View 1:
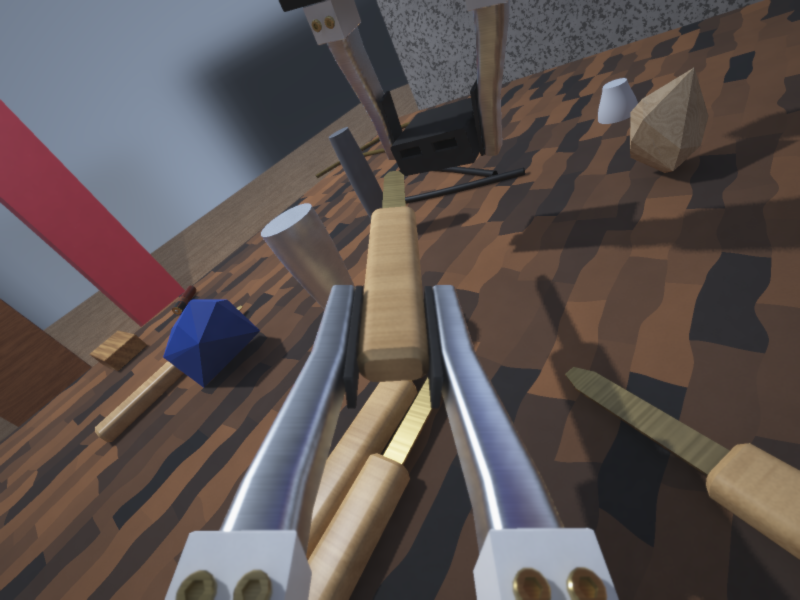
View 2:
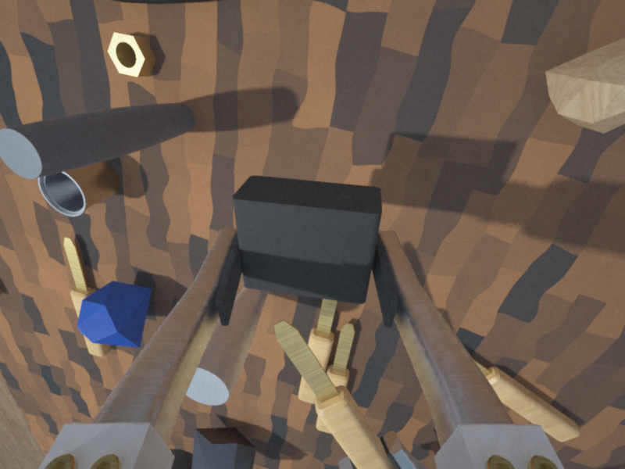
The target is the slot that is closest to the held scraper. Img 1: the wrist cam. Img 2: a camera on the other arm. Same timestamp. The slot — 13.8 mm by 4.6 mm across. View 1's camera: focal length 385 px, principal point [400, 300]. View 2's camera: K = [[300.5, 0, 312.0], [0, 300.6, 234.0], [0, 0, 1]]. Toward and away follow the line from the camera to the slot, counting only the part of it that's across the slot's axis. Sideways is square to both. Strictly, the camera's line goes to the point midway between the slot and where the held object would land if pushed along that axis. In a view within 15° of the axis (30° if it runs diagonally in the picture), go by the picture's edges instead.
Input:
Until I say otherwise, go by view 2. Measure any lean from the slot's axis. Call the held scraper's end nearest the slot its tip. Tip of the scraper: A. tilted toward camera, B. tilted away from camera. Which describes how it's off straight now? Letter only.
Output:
B
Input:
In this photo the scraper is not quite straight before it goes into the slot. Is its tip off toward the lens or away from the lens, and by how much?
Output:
Away from the lens, 12°
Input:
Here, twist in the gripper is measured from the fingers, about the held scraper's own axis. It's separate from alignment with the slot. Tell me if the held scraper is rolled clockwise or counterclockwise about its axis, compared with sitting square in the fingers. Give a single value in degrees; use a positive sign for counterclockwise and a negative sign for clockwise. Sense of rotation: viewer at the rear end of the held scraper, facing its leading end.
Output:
6
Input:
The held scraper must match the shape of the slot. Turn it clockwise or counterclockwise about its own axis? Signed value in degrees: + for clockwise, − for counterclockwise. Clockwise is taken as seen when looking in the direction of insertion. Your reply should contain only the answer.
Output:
-19
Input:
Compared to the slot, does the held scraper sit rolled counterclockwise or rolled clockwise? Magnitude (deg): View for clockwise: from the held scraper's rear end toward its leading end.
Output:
Clockwise, 19°
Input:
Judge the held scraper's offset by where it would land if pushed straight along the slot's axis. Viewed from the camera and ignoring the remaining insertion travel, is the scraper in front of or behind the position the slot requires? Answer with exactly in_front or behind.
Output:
in_front
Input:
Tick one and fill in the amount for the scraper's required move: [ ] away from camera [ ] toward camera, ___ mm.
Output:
Away from camera, 2.5 mm
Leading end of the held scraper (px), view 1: [394, 171]
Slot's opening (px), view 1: [409, 153]
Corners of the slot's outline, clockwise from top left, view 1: [398, 151], [418, 147], [421, 154], [401, 158]
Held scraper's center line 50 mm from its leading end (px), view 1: [393, 212]
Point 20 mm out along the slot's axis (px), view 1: [395, 172]
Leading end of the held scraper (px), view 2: [278, 322]
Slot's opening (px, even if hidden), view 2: [275, 280]
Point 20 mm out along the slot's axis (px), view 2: [276, 313]
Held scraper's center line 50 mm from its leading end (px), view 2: [325, 390]
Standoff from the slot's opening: 23.0 mm
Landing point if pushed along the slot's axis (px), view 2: [277, 284]
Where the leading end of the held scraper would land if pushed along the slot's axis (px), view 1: [410, 149]
